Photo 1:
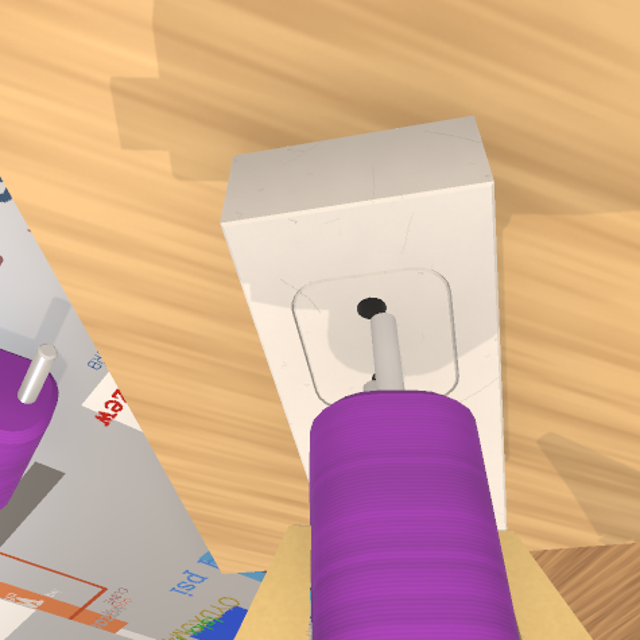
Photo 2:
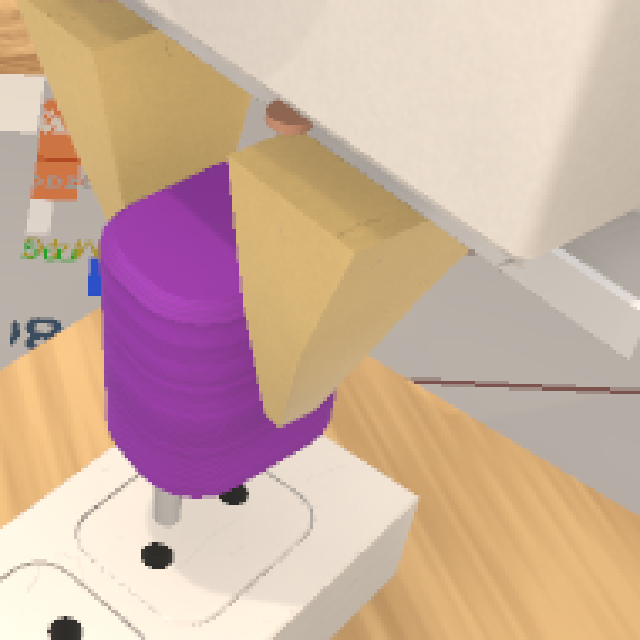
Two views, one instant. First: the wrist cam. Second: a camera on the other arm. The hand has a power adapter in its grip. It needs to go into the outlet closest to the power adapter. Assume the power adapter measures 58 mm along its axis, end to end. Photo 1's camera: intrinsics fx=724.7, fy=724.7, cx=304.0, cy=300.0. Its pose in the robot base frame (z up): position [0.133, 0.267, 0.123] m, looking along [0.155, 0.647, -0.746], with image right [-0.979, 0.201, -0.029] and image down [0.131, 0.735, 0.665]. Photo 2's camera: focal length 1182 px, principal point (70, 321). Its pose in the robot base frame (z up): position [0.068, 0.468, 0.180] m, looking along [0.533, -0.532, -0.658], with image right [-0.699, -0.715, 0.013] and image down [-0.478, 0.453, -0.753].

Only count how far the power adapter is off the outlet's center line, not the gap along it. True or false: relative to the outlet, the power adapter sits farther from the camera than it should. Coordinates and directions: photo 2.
True

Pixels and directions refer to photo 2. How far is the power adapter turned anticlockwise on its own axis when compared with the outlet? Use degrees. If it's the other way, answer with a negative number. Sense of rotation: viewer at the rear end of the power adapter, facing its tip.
-12

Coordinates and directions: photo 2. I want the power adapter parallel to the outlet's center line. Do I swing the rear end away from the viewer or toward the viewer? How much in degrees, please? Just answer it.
Away, 6 deg

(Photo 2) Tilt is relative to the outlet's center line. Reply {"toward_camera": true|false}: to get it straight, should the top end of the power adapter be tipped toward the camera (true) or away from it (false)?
{"toward_camera": false}

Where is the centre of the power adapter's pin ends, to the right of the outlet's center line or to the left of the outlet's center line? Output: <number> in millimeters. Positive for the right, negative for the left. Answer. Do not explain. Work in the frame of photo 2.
2

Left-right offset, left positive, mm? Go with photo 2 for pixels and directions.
-2 mm

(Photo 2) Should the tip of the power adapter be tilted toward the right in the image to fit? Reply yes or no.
no
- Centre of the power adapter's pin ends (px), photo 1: (378, 353)
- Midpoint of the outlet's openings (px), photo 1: (378, 345)
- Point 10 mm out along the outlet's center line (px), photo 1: (381, 385)
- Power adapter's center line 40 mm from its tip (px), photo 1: (400, 576)
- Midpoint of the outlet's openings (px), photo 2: (196, 523)
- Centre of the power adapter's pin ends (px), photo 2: (214, 489)
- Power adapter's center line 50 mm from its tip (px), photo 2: (228, 269)
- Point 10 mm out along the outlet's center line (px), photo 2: (201, 483)
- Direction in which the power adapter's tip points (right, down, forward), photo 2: [0.05, 0.69, 0.72]
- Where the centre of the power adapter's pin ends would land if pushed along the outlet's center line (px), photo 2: (211, 512)
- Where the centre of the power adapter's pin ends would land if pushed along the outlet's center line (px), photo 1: (376, 331)

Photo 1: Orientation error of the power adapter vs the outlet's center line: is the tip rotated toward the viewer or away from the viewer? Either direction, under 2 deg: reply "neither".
Toward

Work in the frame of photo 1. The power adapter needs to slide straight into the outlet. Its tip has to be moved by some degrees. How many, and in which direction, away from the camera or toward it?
6 degrees, away from the camera.
